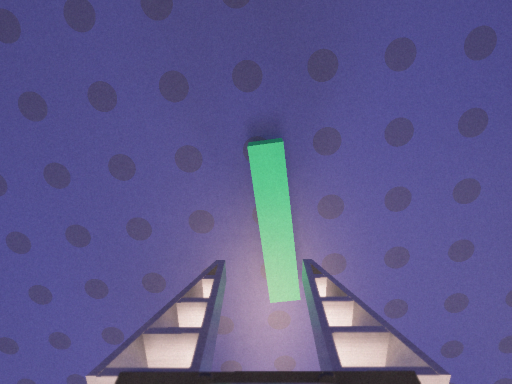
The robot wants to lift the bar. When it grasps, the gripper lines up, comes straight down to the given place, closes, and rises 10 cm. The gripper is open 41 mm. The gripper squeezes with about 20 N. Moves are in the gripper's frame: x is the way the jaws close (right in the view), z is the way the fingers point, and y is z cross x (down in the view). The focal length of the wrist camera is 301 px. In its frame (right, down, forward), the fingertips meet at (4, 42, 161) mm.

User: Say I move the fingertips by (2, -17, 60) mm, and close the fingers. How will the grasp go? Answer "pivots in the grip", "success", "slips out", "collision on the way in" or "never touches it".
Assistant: success
